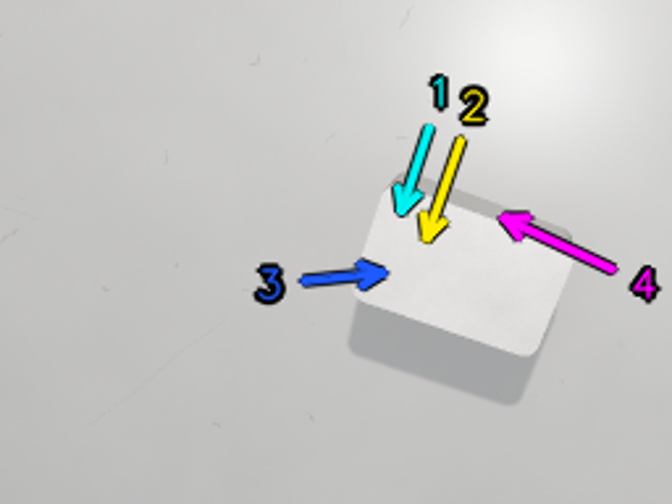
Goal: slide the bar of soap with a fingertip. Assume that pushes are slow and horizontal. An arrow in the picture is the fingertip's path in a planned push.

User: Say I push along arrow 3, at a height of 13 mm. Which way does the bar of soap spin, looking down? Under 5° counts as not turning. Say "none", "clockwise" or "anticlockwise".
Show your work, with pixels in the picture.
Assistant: The push goes from (304, 280) to (382, 273).
In the picture, it goes mostly right.
The center of mass is at (465, 264).
The push's line passes through the center of mass.
Pushing right, through the center of mass, slides it with almost no turn.
Answer: none
